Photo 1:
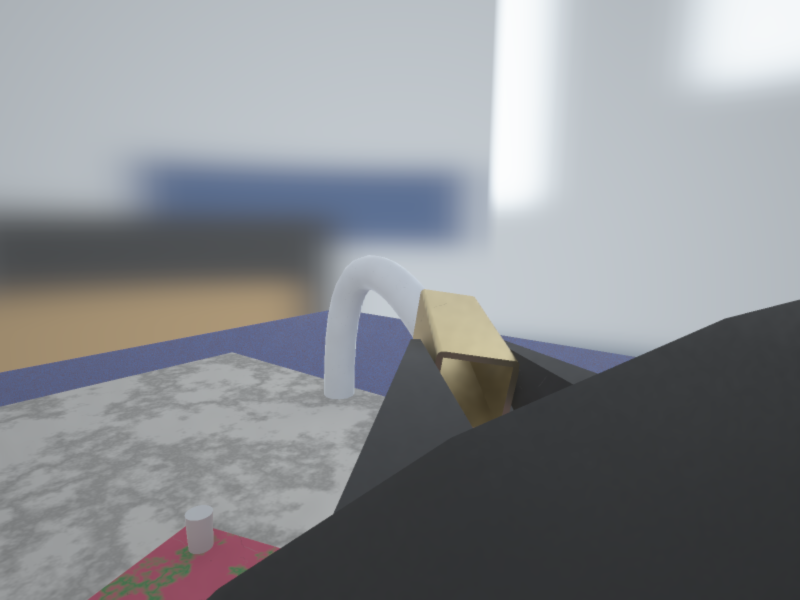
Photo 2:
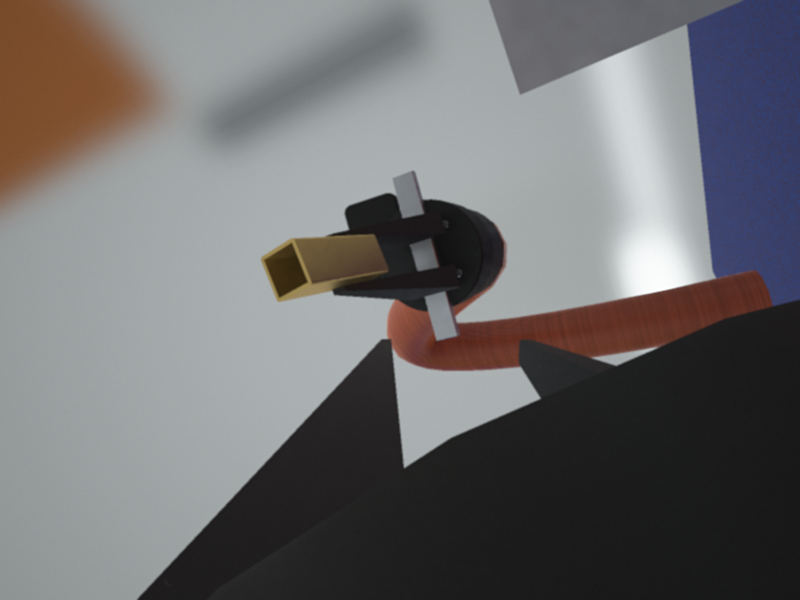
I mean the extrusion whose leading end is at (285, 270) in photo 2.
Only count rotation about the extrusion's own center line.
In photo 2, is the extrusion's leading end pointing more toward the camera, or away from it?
Toward
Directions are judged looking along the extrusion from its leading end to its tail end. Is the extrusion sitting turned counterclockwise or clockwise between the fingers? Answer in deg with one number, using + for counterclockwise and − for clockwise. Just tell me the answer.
8
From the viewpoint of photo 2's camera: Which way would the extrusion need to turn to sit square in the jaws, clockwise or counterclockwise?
Clockwise
